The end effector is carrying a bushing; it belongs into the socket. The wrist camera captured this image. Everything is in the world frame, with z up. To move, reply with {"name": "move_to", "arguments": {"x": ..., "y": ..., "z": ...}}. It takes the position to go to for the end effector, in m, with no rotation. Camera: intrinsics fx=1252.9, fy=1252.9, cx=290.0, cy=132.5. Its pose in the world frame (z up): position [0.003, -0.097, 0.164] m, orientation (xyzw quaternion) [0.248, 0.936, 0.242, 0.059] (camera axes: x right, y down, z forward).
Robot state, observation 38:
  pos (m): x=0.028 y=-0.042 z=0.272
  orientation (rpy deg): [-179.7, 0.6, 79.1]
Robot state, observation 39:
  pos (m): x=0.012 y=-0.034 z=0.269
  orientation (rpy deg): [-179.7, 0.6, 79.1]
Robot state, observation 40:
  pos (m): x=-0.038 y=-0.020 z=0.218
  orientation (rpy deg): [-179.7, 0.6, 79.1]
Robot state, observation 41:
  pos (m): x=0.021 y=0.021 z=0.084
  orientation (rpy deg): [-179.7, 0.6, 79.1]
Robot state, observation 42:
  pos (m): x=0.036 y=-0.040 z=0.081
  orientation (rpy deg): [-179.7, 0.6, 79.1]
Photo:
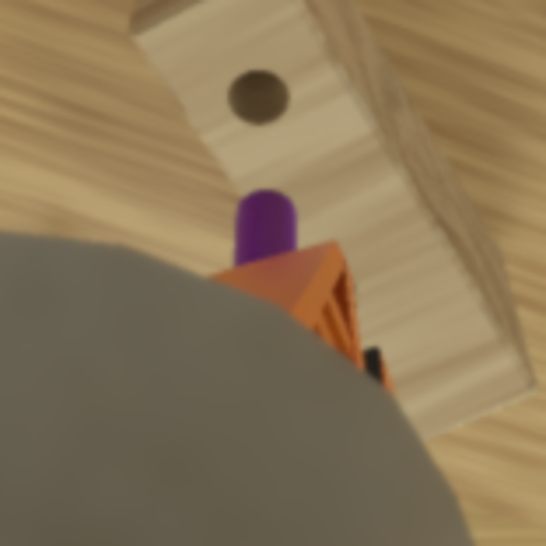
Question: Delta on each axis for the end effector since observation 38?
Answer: x=0.008 y=0.002 z=-0.191
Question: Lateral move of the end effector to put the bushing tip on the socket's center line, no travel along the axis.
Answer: {"name": "move_to", "arguments": {"x": 0.037, "y": -0.040, "z": 0.081}}
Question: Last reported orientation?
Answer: [-179.7, 0.6, 79.1]
